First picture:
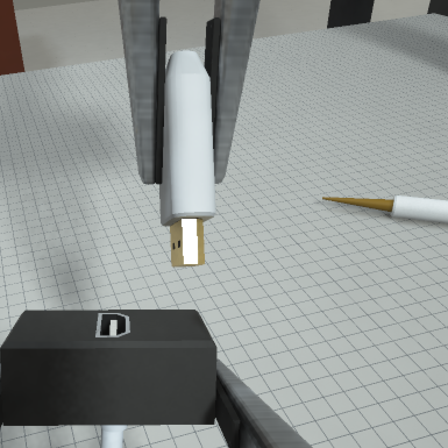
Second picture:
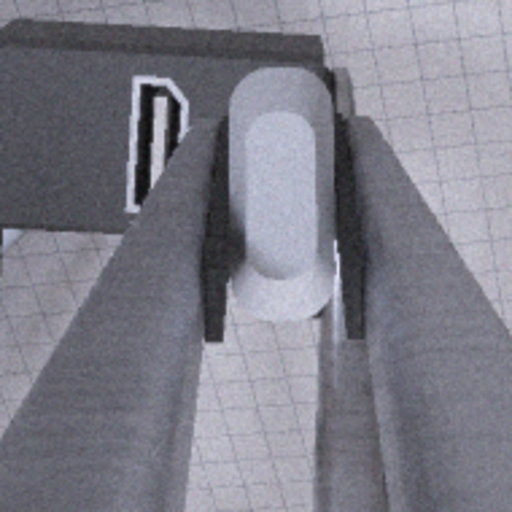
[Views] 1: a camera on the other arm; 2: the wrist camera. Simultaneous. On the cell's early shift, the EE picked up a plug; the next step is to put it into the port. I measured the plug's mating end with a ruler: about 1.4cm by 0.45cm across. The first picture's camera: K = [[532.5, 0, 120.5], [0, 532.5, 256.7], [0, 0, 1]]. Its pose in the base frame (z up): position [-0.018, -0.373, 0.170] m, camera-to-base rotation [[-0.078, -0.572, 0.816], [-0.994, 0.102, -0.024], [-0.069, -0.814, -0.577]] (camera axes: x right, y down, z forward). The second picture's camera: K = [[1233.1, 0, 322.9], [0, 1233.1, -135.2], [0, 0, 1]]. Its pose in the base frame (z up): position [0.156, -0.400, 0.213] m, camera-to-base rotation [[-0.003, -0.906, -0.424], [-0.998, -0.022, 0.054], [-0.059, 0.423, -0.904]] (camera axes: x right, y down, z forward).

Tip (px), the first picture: (188, 265)
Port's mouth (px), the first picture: (113, 324)
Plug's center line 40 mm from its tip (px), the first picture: (180, 70)
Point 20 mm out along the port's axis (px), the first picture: (112, 227)
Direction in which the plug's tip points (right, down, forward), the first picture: [0.03, 1.00, -0.04]
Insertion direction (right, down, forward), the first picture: [0.00, 0.98, 0.18]
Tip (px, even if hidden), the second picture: (286, 178)
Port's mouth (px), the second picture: (157, 145)
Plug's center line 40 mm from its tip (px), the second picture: (281, 193)
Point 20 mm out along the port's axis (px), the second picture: (139, 191)
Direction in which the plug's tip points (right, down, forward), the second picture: [-0.02, 0.22, 0.98]
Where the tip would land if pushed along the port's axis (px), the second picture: (285, 151)
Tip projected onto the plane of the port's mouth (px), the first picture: (187, 323)
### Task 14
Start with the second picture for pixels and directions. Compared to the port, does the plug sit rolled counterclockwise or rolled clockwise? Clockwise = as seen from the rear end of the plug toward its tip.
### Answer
Counterclockwise
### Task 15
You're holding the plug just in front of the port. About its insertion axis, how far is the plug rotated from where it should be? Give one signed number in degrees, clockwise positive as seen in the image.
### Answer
-4°
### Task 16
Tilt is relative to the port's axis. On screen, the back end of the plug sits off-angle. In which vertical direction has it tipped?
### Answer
Up
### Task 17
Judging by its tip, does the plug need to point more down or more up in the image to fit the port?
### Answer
up
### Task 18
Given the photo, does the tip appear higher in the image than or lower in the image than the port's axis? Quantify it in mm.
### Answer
Lower, 0.9 mm
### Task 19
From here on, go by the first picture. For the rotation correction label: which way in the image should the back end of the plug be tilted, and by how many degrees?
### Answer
Right, 3°
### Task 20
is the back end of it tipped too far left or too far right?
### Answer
left
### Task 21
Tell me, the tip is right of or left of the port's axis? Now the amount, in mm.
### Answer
Right, 15.2 mm
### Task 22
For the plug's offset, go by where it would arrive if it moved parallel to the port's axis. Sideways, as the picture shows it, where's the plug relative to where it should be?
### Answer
Too far right
